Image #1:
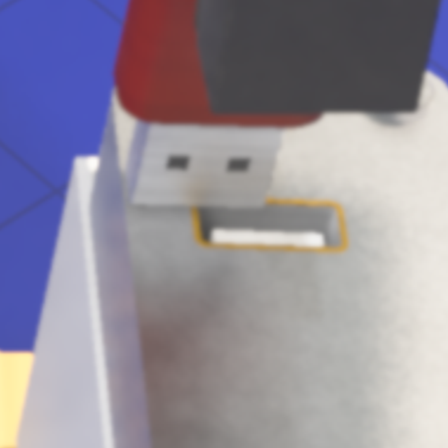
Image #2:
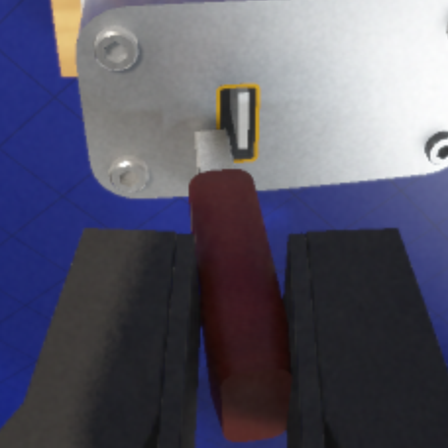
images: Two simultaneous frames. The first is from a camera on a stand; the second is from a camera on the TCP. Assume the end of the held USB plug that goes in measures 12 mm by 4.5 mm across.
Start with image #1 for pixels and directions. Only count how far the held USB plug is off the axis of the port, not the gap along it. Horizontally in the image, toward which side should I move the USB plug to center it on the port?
The right.
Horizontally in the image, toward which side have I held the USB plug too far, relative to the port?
The left.
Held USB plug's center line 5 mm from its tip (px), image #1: (204, 149)
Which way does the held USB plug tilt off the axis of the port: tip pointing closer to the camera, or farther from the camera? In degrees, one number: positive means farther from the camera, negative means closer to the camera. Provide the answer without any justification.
1
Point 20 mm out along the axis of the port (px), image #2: (259, 224)
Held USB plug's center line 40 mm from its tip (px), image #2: (255, 404)
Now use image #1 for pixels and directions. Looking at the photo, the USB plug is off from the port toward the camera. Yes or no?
No
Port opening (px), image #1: (269, 224)
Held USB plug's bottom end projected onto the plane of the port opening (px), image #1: (193, 190)
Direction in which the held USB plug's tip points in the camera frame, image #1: [-0.07, 0.62, 0.78]
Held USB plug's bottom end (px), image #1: (194, 188)
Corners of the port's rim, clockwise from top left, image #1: (195, 200), (336, 206), (342, 248), (200, 242)
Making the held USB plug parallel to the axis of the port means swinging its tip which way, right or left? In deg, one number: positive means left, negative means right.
0
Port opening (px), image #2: (237, 125)
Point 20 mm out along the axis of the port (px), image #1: (313, 62)
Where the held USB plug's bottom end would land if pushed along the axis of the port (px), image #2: (212, 161)
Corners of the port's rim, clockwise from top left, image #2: (219, 88), (256, 86), (254, 158), (220, 161)
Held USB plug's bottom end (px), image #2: (212, 162)
